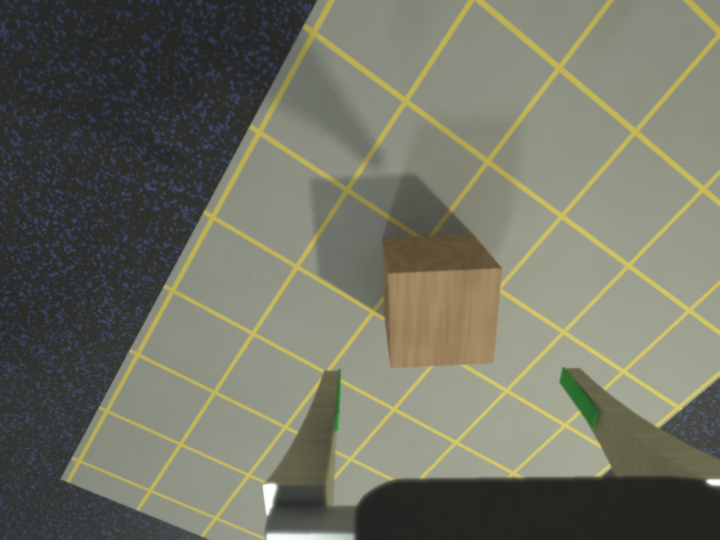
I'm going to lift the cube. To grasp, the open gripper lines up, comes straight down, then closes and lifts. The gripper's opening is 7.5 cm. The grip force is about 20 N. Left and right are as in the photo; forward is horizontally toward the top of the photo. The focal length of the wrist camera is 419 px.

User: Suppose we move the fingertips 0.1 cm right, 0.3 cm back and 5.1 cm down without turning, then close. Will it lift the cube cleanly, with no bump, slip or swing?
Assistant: Yes.

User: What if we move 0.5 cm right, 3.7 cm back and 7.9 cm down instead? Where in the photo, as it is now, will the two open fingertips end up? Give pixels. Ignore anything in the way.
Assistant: (356, 344) and (492, 342)

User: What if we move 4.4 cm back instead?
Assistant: (343, 472) and (539, 470)

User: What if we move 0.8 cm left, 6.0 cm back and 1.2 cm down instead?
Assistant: (325, 477) and (502, 475)

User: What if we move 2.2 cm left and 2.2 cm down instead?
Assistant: (285, 341) and (478, 340)

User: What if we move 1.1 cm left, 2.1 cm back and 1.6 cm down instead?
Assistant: (314, 395) and (504, 393)

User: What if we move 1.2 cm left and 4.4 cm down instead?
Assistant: (316, 314) and (487, 312)

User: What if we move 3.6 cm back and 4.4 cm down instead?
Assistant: (345, 382) and (504, 380)

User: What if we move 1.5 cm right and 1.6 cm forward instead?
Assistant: (386, 336) and (615, 334)
